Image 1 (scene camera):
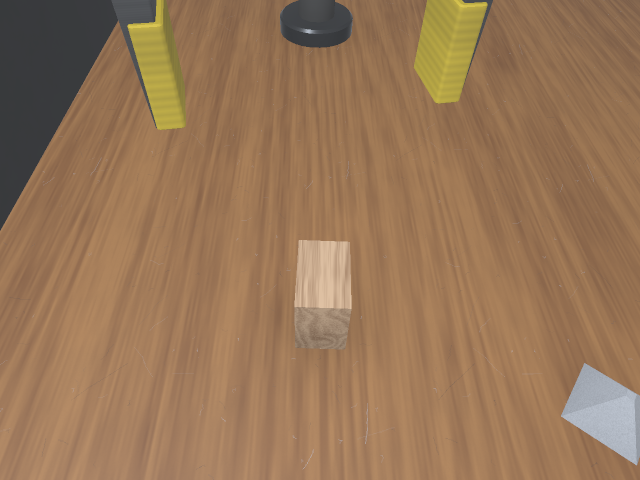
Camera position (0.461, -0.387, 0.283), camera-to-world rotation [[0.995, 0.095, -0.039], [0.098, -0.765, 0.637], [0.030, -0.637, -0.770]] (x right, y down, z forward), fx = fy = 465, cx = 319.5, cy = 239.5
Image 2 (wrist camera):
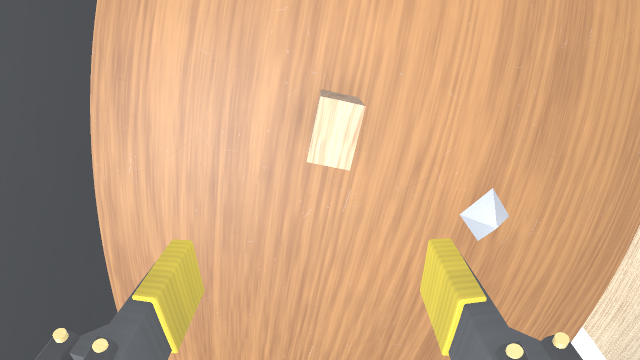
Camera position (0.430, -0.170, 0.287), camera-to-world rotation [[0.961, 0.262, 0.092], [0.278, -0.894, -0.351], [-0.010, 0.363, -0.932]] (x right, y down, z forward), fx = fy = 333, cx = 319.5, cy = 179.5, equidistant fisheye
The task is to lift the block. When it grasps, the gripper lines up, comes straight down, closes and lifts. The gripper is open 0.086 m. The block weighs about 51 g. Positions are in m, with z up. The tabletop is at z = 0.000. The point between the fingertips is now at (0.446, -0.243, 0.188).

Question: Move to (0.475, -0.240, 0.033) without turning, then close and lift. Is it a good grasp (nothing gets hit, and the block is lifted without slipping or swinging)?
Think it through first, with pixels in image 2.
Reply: Open fingertips: (299, 158) and (405, 157)
Their height above the table: 0.033 m
Way in: clear.
The fingers overlap it by 0.018 m from their tips.
Width at the pads: 0.033 m
Once gripped, the pads press on it head-on.
Weight: about 51 g
Center of mass: (334, 127), 0.022 m horizontally from the middle of where it's gripped
The pads can hold that.
Answer: Yes.
